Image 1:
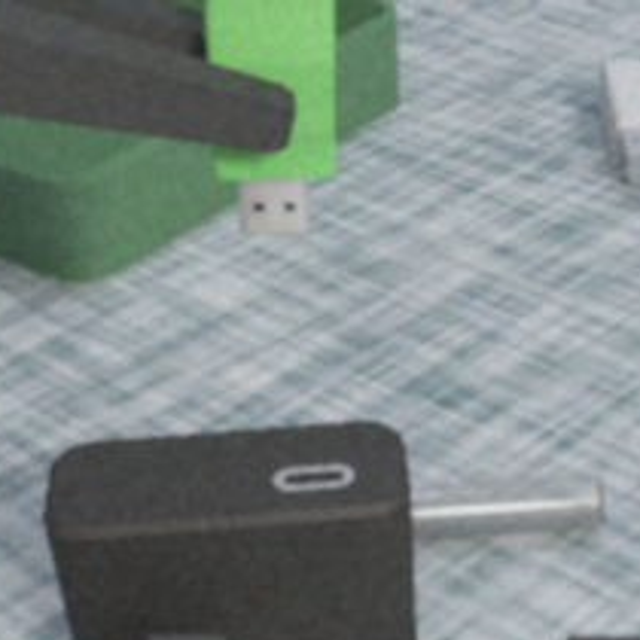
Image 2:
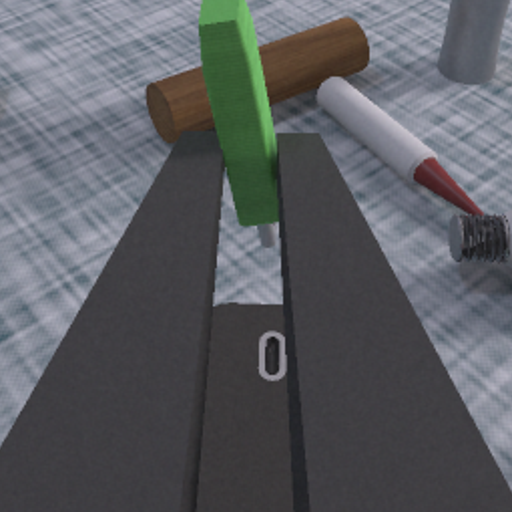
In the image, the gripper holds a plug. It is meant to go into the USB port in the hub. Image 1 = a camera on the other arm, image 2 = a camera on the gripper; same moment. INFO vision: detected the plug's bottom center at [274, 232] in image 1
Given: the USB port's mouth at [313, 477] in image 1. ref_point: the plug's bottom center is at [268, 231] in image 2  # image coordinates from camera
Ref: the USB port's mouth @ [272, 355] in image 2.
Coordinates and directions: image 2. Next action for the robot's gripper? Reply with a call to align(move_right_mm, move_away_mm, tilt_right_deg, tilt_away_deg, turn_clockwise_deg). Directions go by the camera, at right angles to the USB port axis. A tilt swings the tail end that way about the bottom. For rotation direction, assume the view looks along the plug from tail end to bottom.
align(1.5, 2.0, 11, -4, 2)
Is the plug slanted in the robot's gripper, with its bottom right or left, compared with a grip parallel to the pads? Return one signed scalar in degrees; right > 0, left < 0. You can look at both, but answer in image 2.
11
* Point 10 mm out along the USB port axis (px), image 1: [307, 413]
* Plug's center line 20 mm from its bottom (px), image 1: [270, 53]
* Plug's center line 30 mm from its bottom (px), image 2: [233, 68]
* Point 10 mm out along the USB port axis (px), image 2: [274, 320]
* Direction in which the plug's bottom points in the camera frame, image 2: [0.19, 0.83, 0.53]
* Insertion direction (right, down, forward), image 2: [0.00, 0.79, 0.61]
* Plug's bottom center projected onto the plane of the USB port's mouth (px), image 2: [263, 364]
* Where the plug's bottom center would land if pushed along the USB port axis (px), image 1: [298, 472]
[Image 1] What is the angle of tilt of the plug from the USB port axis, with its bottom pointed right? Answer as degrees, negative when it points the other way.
-4
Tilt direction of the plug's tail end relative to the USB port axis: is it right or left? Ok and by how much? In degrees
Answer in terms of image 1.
Right, 4°
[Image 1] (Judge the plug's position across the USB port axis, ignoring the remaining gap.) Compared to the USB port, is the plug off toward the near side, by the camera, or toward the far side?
Toward the far side, 1.6 mm.
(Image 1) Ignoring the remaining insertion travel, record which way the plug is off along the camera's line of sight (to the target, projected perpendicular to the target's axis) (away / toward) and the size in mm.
Away, 1.6 mm
